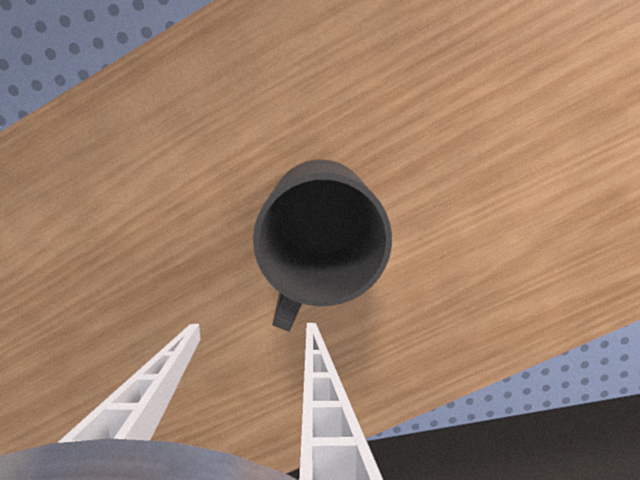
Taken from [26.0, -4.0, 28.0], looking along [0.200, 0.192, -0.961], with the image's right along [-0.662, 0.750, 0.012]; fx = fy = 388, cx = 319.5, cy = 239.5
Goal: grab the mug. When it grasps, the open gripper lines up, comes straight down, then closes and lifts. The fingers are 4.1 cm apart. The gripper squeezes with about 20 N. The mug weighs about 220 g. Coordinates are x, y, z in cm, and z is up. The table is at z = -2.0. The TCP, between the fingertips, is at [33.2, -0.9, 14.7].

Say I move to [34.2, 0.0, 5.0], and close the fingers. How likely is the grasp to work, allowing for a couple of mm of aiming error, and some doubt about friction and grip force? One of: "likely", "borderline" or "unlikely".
likely

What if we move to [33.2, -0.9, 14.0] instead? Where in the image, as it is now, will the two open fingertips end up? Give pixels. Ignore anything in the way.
[204, 323] and [307, 322]

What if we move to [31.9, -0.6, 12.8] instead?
[236, 294] and [333, 293]
